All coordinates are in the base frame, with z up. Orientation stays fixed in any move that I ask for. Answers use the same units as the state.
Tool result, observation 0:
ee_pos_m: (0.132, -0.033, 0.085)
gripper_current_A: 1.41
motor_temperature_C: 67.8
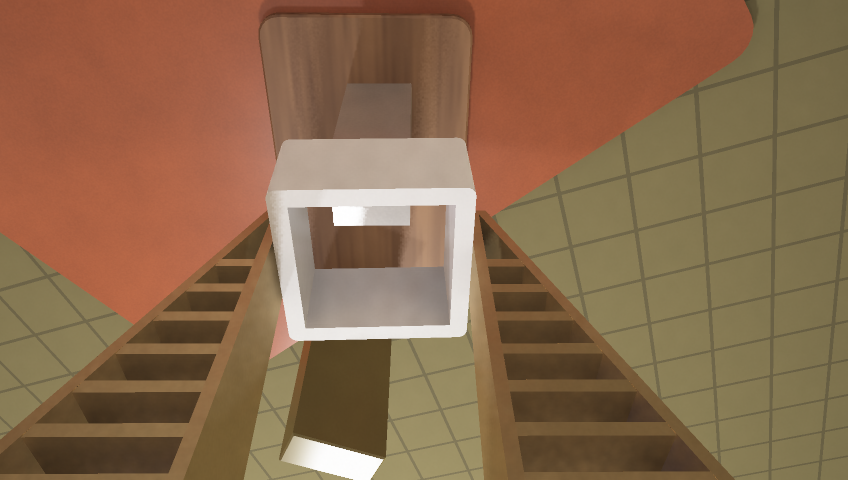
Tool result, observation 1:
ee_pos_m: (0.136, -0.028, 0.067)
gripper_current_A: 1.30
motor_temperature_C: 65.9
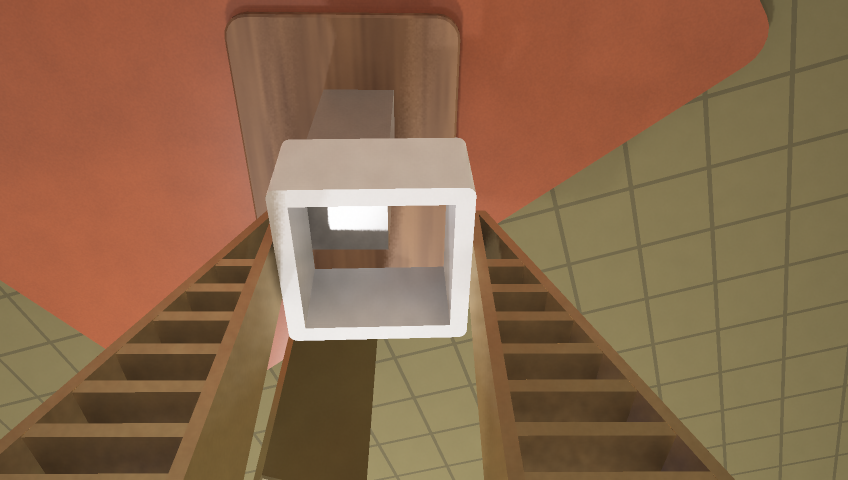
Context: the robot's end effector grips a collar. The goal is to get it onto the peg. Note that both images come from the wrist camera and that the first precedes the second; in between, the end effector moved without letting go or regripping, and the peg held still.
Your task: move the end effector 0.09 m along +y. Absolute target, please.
(0.136, 0.062, 0.067)
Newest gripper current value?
1.30 A
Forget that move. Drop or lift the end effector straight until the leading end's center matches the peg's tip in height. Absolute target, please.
(0.136, -0.028, 0.066)
